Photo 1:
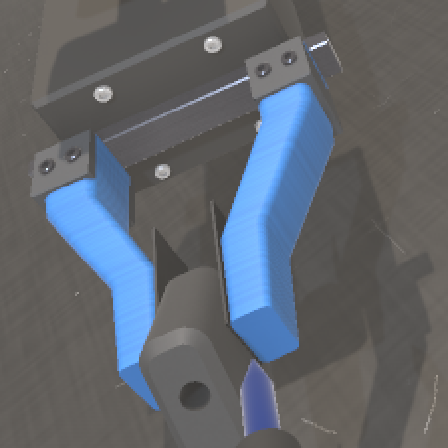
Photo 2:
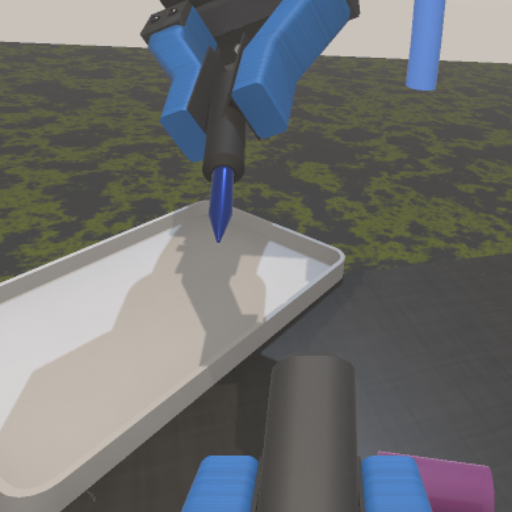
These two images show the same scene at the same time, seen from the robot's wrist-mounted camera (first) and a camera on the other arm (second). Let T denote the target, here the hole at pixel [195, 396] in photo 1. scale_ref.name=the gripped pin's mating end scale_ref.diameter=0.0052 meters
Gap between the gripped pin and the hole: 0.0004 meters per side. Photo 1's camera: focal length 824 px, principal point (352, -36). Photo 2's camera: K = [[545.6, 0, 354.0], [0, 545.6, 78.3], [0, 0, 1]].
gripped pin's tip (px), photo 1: (253, 361)
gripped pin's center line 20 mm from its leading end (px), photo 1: (263, 442)
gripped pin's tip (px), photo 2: (218, 241)
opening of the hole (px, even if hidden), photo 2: (308, 383)
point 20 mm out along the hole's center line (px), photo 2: (312, 292)
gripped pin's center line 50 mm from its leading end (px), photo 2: (227, 115)
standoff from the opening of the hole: 22.3 mm
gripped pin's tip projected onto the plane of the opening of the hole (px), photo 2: (194, 341)
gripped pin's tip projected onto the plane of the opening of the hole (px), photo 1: (262, 295)
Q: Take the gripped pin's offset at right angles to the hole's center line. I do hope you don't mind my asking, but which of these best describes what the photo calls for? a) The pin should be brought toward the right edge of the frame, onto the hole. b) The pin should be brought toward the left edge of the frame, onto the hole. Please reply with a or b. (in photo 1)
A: b
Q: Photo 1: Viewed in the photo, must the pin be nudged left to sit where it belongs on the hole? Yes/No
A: Yes
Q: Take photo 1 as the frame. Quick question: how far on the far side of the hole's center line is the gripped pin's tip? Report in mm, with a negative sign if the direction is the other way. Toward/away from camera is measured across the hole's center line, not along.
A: -22.1
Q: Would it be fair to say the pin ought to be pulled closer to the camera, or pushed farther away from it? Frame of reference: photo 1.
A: pushed
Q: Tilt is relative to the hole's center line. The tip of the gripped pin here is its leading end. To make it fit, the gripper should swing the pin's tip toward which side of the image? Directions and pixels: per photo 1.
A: Right
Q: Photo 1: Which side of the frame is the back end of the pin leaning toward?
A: Right
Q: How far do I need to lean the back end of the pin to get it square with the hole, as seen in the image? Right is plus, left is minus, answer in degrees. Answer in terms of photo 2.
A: 7°
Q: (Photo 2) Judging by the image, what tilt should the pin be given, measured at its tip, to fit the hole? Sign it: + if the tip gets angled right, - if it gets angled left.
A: -7°
